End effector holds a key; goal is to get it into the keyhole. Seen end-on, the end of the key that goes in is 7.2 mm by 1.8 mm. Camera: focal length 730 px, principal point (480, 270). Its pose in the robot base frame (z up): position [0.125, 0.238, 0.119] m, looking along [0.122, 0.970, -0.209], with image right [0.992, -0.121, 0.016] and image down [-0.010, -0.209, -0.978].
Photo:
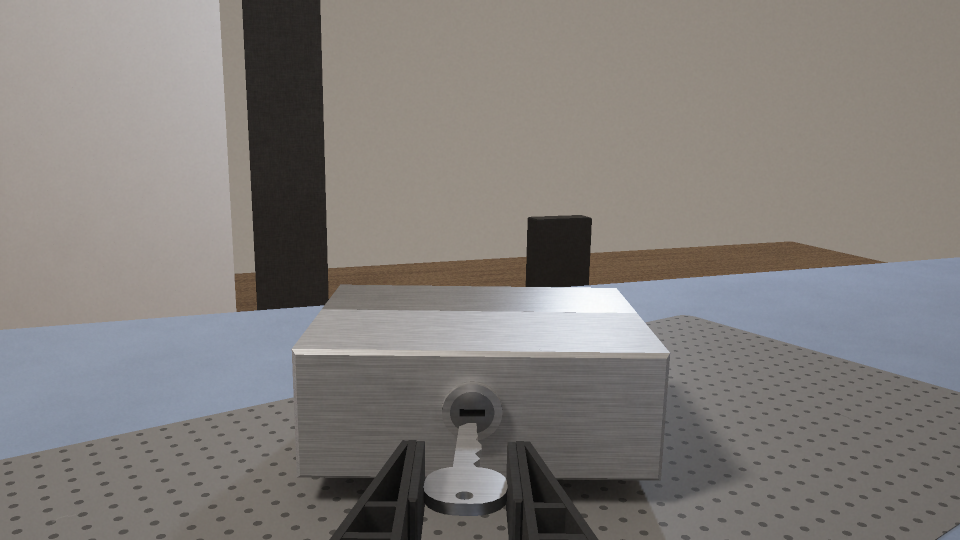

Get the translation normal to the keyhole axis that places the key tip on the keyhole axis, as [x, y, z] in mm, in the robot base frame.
[0.0, 0.0, -0.2]

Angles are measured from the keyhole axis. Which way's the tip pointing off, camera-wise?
Away from the camera.

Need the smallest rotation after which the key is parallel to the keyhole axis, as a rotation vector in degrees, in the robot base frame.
[3, 0, 2]

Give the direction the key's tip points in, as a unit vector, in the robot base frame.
[0.15, 0.99, -0.06]

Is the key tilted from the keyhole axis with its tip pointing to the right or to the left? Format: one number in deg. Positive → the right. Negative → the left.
2.3

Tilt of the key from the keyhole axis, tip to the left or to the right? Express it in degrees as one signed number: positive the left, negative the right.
-2.3
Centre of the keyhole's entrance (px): (472, 412)
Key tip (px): (472, 426)
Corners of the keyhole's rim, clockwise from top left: (459, 409), (485, 409), (485, 416), (459, 416)
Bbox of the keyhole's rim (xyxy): [459, 409, 485, 416]
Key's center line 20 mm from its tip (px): (469, 454)
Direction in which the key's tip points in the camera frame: [0.03, -0.15, 0.99]
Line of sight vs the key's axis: 20.9 deg
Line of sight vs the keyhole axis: 23.1 deg
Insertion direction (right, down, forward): [-0.01, -0.21, 0.98]
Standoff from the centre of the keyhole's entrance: 10 mm
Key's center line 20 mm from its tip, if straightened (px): (472, 458)
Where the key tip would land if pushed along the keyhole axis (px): (472, 412)
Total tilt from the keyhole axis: 4.0 deg
